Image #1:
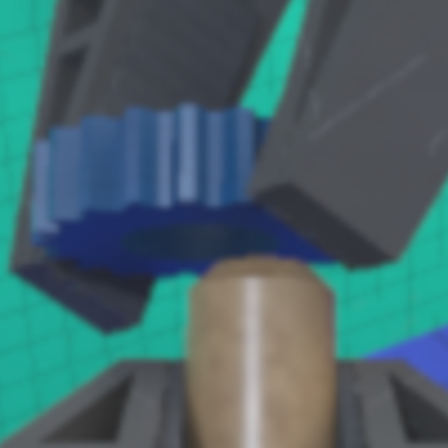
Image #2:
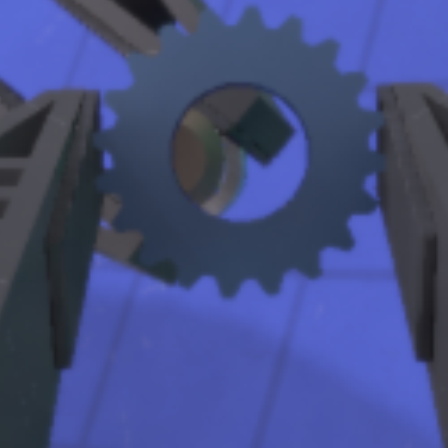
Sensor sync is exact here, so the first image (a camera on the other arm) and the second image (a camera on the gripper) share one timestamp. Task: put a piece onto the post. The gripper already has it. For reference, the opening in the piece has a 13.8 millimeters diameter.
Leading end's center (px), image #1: (200, 243)
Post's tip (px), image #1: (261, 269)
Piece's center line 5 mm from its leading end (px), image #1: (200, 187)
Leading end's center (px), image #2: (240, 153)
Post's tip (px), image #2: (167, 159)
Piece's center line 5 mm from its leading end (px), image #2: (240, 152)
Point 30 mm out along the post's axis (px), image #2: (150, 153)
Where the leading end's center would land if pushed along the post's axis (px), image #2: (240, 154)
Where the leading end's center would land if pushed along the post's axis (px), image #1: (200, 284)
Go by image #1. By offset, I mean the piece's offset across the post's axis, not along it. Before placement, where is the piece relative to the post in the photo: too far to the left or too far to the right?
It's too far to the left.
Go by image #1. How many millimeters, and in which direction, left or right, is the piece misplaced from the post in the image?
5.1 mm, left
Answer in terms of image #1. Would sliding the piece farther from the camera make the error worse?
Yes
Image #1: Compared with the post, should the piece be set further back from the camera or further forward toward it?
Further forward
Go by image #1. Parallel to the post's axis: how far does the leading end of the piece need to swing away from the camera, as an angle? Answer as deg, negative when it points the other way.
0
